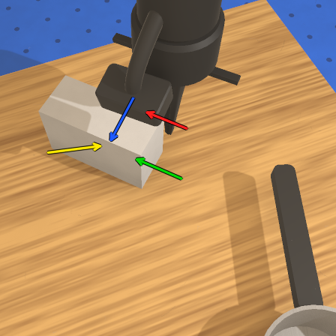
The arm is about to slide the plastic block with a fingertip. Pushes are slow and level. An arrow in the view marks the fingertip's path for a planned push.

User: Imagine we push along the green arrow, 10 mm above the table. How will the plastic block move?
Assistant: It slides along with almost no turn.
